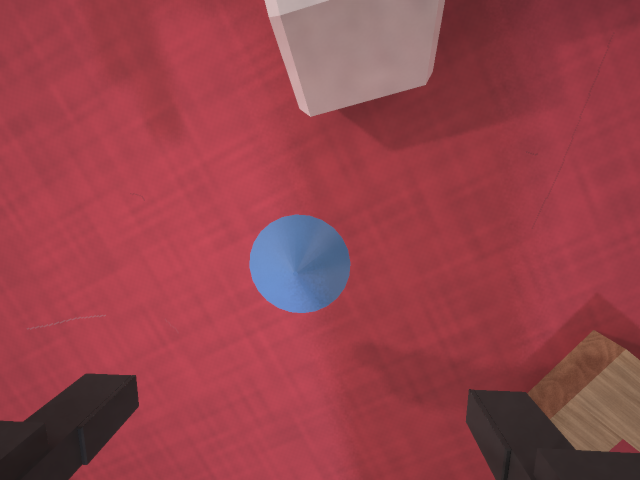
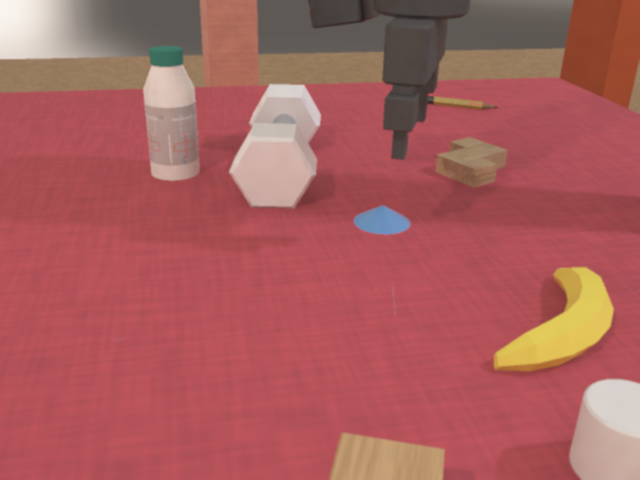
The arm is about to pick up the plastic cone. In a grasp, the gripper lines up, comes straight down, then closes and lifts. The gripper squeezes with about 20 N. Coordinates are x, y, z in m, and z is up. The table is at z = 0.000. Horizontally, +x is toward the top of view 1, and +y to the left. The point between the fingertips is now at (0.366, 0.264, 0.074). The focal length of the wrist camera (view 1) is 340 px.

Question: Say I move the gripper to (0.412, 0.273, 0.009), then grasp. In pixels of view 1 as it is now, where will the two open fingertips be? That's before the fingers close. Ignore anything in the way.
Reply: (196, 204) and (397, 207)

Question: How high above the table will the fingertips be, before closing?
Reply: 0.009 m

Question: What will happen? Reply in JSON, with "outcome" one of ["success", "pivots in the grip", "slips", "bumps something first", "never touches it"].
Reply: {"outcome": "never touches it"}
